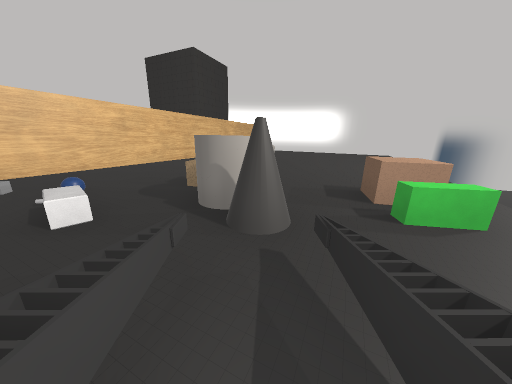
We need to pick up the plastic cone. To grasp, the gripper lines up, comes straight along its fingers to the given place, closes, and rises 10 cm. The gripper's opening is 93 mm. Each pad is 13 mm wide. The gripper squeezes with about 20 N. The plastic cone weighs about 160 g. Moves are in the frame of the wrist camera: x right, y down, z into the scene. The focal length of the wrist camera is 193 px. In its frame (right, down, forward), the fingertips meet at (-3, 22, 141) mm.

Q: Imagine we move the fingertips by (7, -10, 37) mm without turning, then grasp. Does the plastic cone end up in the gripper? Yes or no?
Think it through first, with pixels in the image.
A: Open fingertips: (208, 204) and (309, 205)
Their height above the table: 32 mm
Way in: clear.
Between the pads: nothing. They close 10 mm short of it.
Answer: No

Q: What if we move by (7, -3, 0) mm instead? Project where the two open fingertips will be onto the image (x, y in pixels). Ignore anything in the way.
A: (196, 217) and (324, 218)

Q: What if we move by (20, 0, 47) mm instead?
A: (225, 213) and (320, 214)

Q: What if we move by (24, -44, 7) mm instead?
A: (221, 162) and (342, 164)
